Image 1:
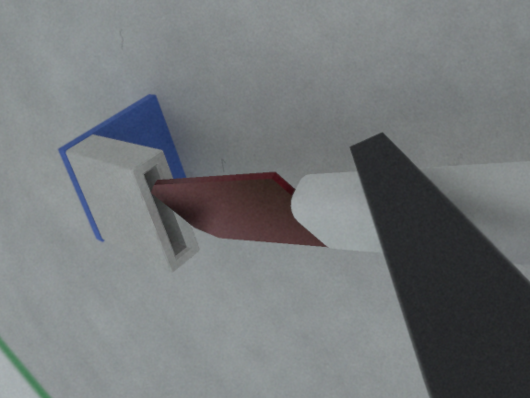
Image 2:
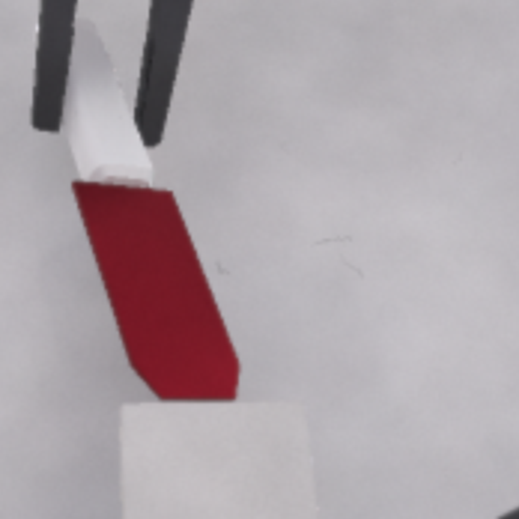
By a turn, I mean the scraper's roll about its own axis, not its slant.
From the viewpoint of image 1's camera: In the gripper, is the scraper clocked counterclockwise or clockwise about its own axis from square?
counterclockwise

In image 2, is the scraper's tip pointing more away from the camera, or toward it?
toward

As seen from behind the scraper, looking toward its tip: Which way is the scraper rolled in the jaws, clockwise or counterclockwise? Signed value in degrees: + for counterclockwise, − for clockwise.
10
